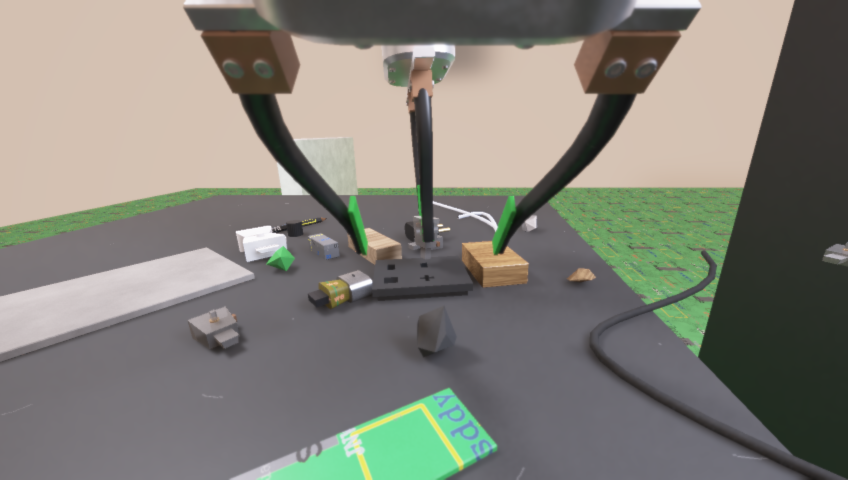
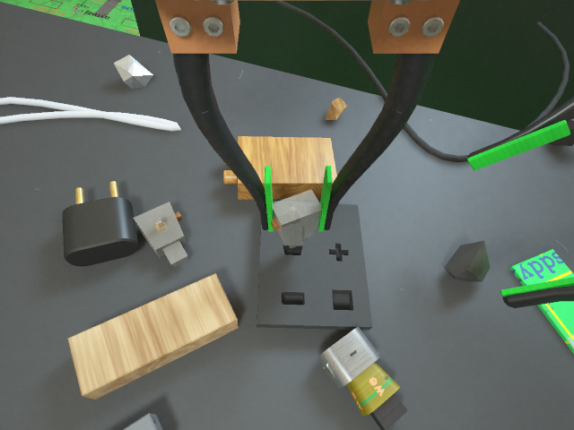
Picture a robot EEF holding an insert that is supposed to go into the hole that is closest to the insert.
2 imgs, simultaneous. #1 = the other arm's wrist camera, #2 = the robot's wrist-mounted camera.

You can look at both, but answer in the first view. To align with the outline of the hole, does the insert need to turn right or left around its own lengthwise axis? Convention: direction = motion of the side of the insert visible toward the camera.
Left
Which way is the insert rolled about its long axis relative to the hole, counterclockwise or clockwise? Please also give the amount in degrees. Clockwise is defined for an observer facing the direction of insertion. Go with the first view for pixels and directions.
24° counterclockwise
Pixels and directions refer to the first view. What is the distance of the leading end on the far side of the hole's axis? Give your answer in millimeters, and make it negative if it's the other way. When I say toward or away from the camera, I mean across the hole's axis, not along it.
-1
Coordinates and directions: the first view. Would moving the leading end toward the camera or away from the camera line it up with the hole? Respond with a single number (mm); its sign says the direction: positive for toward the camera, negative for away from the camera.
-1
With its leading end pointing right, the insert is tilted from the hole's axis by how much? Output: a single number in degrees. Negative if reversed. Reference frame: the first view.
-2
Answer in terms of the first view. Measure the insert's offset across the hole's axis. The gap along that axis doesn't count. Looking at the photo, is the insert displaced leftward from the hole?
No
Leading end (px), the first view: [425, 258]
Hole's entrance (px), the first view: [423, 265]
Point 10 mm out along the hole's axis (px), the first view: [423, 254]
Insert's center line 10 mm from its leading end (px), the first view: [425, 246]
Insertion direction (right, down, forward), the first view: [0.03, 0.95, 0.31]
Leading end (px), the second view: [295, 242]
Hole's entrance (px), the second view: [292, 250]
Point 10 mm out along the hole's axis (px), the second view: [294, 242]
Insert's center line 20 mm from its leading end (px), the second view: [296, 223]
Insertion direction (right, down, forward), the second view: [-0.10, 0.52, 0.85]
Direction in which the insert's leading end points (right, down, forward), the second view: [0.00, 0.56, 0.83]
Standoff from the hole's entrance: 7 mm
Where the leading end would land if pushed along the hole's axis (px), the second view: [294, 248]
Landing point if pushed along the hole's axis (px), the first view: [425, 265]
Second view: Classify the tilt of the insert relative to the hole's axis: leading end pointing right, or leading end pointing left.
Right
